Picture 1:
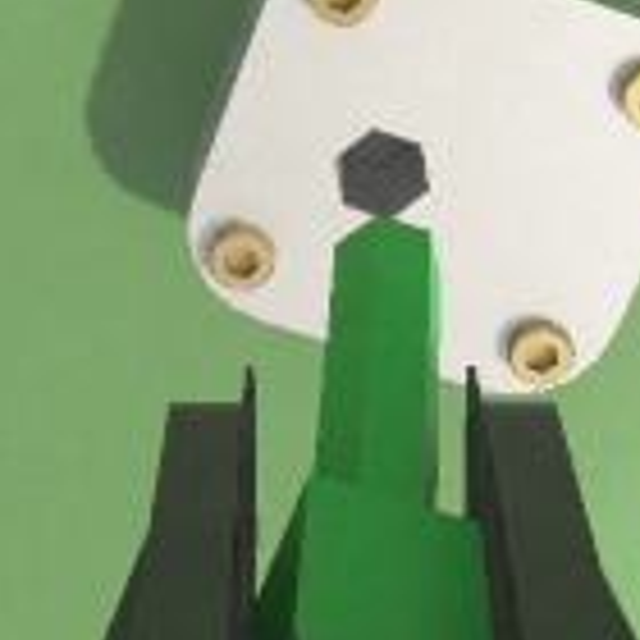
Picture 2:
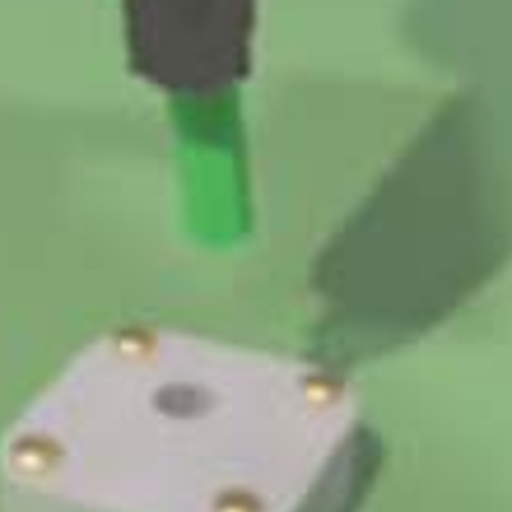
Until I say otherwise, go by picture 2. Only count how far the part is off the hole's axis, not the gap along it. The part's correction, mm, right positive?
-3.6 mm
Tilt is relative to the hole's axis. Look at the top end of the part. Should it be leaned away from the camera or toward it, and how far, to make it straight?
Toward the camera, 4 degrees
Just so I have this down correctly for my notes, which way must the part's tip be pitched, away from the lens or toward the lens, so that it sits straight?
Away
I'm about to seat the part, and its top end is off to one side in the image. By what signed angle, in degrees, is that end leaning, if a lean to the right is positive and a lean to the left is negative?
-8°
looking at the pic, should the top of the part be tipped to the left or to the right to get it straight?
right
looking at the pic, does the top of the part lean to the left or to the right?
left
